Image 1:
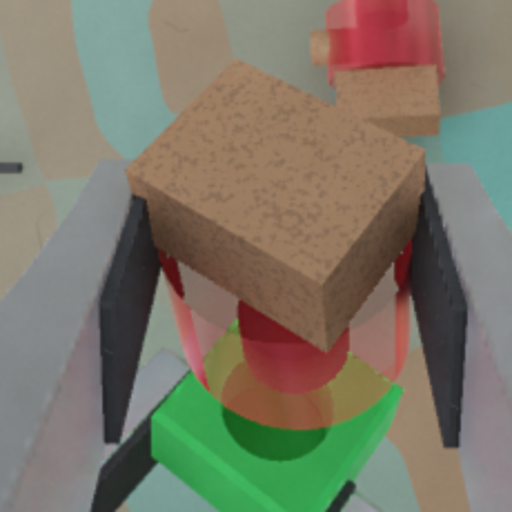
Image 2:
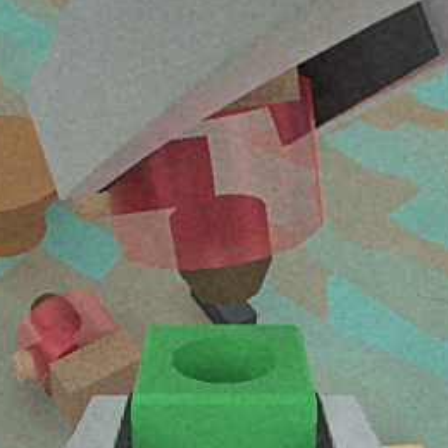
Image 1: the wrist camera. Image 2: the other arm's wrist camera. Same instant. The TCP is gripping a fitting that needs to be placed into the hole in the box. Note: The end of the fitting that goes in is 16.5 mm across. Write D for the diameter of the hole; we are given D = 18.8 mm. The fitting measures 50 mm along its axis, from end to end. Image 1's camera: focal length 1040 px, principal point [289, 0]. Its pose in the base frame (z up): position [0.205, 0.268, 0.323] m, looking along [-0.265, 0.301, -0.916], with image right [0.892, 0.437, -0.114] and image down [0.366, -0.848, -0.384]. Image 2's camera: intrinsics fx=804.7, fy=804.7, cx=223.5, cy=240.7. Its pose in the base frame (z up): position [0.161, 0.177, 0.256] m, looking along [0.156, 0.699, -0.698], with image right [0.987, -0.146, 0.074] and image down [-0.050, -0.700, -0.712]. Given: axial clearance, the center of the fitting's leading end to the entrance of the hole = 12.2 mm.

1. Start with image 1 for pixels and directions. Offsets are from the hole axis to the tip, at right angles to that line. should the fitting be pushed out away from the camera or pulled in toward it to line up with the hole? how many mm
pulled in toward the camera, 1.8 mm

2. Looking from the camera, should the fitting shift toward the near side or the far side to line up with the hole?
Near side

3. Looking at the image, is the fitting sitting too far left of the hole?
No

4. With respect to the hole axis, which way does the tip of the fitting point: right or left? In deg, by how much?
Right, 9°

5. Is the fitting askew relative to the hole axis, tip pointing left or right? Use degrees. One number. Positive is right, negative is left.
9
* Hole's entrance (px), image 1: [277, 403]
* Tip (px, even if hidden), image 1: [298, 359]
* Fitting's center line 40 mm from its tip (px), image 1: [280, 206]
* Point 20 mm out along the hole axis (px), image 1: [289, 342]
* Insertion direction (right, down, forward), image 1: [-0.10, 0.73, 0.68]
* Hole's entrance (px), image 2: [224, 358]
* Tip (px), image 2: [229, 289]
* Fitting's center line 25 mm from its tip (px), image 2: [208, 154]
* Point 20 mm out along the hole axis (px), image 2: [224, 251]
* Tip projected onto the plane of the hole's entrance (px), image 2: [229, 352]
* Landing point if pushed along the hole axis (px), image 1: [290, 395]
